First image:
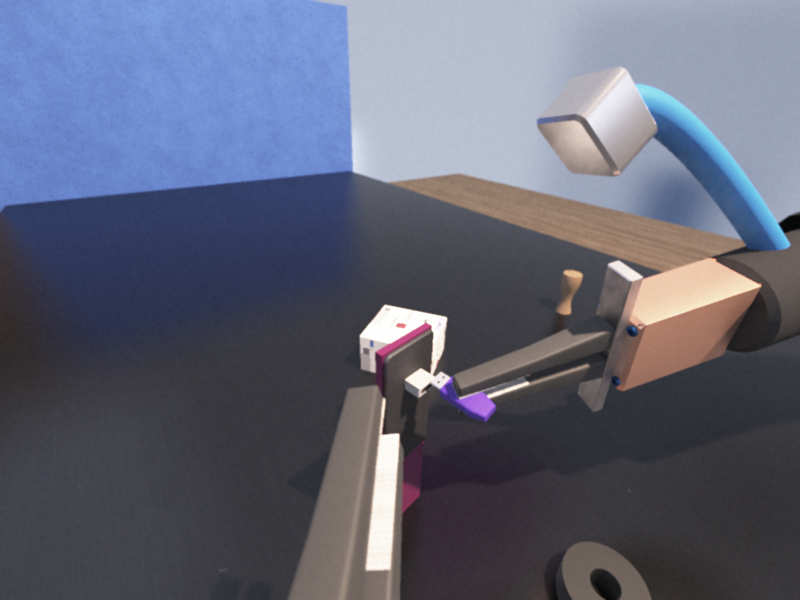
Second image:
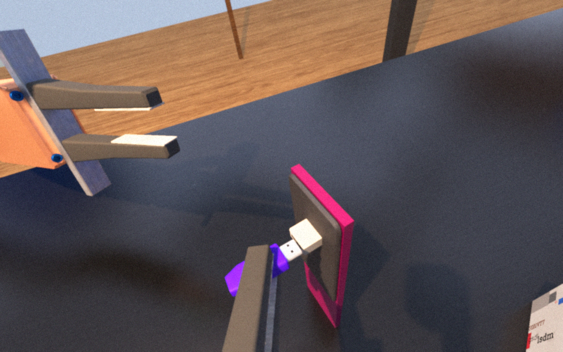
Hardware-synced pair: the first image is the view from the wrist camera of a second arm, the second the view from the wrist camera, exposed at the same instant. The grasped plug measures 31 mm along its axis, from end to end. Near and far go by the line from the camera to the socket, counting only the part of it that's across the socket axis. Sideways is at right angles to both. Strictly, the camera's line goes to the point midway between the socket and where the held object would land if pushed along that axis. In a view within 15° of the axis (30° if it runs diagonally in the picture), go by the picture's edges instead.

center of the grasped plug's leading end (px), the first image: [435, 377]
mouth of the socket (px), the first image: [427, 387]
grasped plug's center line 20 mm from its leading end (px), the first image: [469, 400]
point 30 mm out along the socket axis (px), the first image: [480, 421]
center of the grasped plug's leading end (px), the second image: [297, 246]
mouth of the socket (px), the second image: [296, 242]
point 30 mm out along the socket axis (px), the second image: [233, 280]
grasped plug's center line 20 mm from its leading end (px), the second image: [254, 272]
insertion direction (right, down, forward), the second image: [0.86, -0.44, 0.26]
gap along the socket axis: 2 mm
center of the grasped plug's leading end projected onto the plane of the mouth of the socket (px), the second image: [301, 244]
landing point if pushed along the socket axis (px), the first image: [433, 376]
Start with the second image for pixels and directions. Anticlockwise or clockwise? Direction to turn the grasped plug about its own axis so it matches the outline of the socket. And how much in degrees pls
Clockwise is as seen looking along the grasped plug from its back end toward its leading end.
14° clockwise
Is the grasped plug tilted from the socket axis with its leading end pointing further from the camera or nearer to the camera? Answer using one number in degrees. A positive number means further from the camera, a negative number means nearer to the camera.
-2
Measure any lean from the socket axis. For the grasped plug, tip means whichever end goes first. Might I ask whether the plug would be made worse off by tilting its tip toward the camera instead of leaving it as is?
Yes
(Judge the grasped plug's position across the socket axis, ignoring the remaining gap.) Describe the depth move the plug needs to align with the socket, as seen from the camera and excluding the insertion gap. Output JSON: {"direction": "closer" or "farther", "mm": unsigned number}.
{"direction": "farther", "mm": 6}
